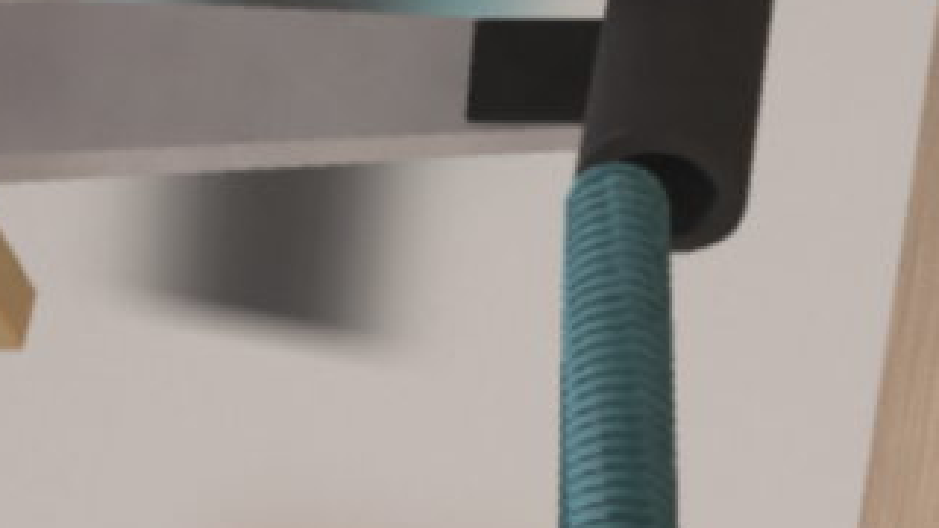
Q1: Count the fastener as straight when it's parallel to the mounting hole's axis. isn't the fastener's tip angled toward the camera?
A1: no
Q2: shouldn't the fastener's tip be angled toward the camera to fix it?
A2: yes
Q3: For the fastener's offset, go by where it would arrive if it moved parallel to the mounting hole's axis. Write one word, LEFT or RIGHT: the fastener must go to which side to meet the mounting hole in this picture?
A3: RIGHT
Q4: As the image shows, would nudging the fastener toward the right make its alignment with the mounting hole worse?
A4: No
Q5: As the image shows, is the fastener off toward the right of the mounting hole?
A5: No
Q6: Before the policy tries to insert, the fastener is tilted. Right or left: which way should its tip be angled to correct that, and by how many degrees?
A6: Right, 6.9 degrees
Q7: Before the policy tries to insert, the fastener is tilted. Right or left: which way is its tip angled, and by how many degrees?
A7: Left, 6.9 degrees
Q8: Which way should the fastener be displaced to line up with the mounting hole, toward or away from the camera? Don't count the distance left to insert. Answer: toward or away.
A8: away
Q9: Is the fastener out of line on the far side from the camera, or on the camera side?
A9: On the camera side, 1 mm.
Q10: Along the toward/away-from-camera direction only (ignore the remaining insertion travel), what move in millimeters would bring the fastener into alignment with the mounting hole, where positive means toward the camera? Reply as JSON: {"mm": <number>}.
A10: {"mm": -1}
